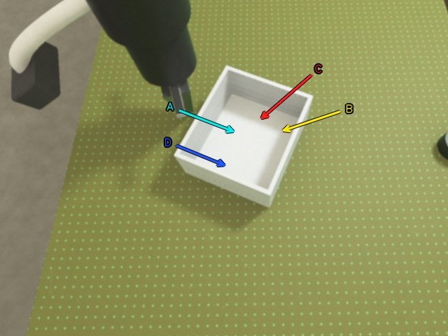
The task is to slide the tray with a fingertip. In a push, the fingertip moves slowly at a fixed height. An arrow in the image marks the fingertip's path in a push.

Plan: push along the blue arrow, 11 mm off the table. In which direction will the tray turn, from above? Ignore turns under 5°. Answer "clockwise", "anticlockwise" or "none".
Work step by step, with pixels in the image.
The push goes from (176, 145) to (223, 164).
In the image, it goes mostly right.
The center of mass is at (247, 138).
The push's line passes below the center of mass.
Pushing right, below the center of mass, turns it counterclockwise.
Answer: anticlockwise
